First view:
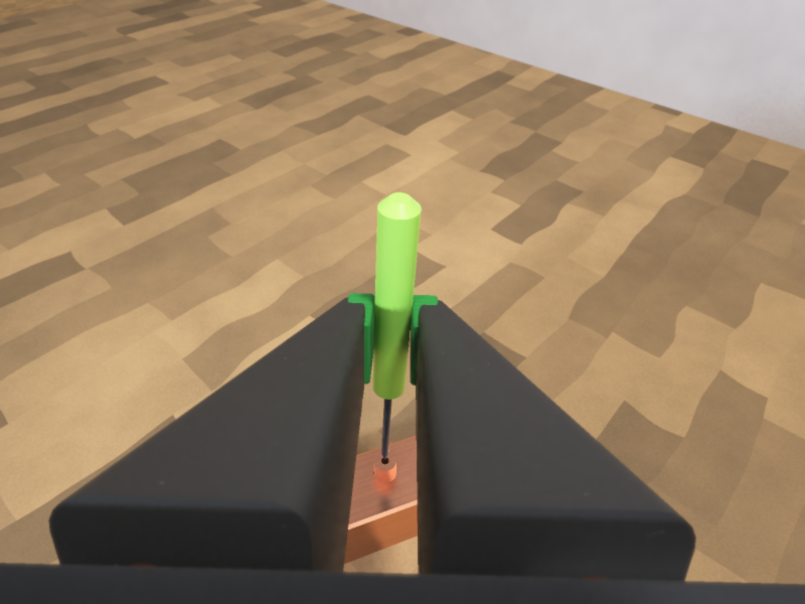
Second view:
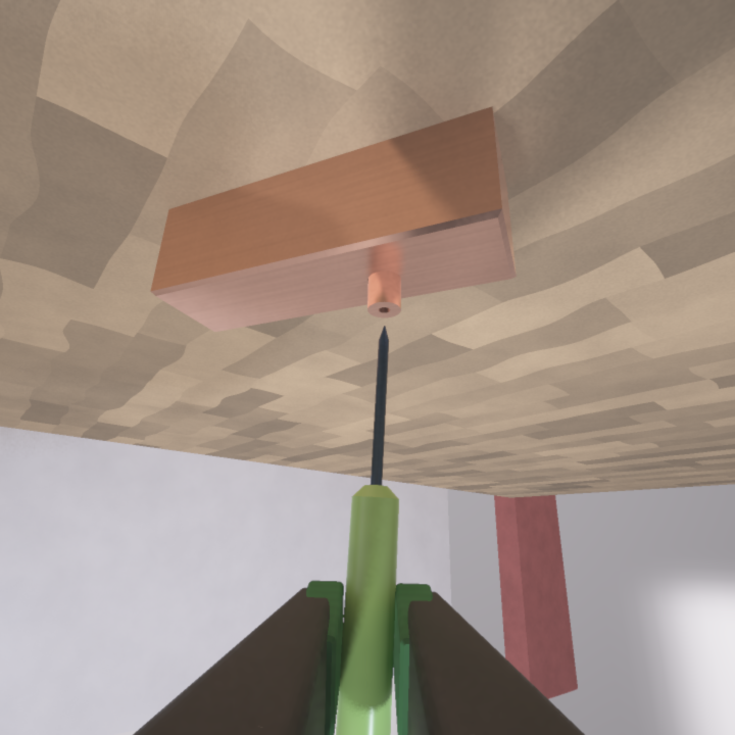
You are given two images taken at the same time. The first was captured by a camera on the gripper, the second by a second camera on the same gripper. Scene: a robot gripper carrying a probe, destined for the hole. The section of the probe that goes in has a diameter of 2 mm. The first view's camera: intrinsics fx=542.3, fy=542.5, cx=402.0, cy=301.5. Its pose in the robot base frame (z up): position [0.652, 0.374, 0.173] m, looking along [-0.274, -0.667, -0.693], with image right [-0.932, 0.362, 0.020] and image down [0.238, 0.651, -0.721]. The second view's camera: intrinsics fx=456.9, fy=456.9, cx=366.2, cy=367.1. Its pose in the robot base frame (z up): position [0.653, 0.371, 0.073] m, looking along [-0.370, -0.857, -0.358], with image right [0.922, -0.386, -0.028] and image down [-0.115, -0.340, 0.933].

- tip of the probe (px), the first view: (384, 458)
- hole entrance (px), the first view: (385, 460)
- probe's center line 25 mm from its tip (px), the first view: (387, 403)
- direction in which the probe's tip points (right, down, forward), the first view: [-0.05, 0.75, 0.65]
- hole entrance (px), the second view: (384, 310)
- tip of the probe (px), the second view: (384, 325)
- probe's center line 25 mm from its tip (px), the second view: (377, 459)
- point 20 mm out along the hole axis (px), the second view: (382, 408)
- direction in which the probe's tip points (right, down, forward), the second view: [0.06, -0.95, 0.31]
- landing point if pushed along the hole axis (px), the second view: (384, 305)
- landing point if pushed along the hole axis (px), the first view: (384, 466)

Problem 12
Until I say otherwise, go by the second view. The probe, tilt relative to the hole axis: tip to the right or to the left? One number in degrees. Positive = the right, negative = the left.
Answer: +2

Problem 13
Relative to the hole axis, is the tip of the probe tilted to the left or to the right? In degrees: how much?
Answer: 2 degrees right

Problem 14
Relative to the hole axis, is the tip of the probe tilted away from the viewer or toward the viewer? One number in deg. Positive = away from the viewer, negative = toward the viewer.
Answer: -3

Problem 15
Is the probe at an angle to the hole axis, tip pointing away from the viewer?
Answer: no

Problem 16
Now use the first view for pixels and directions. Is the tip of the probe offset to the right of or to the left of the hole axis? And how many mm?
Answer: 0.2 mm left
